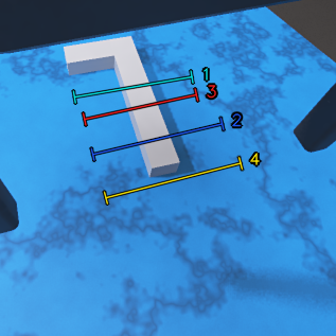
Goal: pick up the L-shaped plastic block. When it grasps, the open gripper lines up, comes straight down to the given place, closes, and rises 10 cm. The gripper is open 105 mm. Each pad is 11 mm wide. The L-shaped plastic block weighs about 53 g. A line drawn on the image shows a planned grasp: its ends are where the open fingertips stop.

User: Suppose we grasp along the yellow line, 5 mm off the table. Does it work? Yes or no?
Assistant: No
